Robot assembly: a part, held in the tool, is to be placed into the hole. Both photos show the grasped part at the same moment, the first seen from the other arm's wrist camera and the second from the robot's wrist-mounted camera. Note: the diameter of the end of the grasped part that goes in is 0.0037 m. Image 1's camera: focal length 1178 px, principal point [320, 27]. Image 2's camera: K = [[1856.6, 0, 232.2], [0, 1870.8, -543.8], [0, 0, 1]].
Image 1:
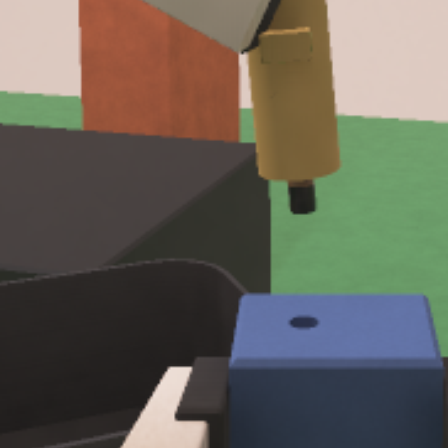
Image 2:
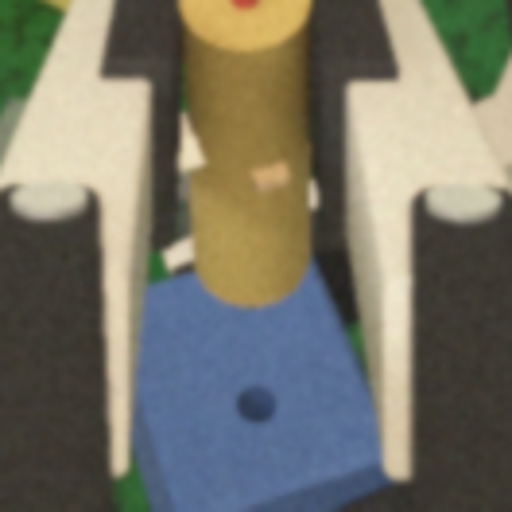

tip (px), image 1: [303, 210]
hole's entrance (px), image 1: [304, 322]
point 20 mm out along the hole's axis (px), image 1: [303, 183]
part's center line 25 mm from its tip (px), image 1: [286, 30]
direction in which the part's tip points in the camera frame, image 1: [0.09, 0.98, 0.15]
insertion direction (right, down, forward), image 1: [0.00, 0.99, 0.17]
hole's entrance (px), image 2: [256, 404]
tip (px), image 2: [252, 291]
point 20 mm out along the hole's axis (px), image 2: [251, 264]
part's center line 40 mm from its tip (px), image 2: [244, 1]
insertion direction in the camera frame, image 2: [0.03, 0.90, 0.44]
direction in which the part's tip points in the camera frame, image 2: [0.02, 0.85, 0.52]
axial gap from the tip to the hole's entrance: 16 mm
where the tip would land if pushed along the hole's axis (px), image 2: [256, 404]
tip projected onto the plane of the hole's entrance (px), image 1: [303, 322]
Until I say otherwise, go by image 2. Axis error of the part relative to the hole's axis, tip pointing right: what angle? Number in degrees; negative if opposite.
0
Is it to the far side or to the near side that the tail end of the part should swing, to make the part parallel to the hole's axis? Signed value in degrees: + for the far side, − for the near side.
5
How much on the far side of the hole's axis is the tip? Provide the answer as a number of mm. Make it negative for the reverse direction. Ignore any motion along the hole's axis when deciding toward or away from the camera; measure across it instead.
0
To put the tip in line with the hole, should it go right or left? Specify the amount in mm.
0 mm
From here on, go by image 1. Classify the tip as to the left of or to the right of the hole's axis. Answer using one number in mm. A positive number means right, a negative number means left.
0
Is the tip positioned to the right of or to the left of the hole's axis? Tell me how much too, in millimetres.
0 mm
